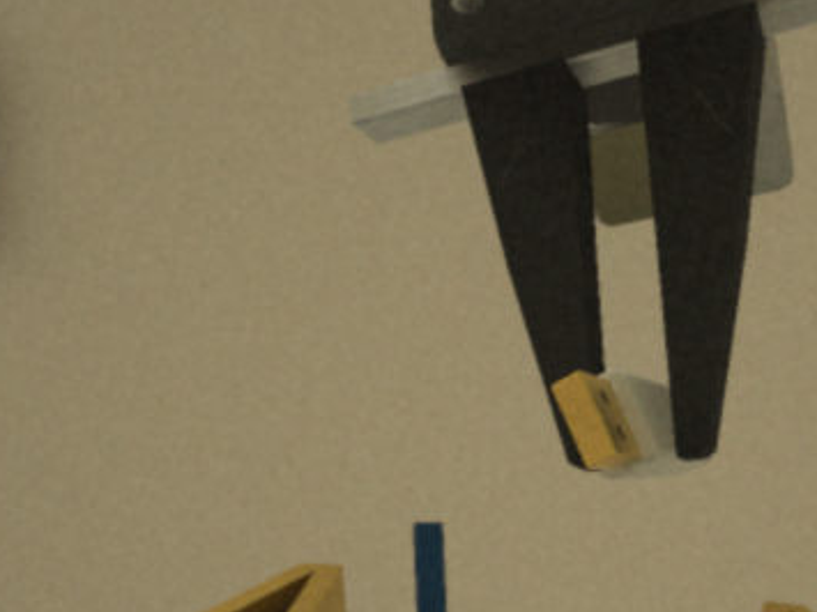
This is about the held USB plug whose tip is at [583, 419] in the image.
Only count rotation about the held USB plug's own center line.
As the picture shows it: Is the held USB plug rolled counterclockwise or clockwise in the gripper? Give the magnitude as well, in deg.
Counterclockwise, 18.8°

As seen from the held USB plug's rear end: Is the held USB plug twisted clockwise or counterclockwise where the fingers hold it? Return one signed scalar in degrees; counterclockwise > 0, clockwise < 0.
-18.8
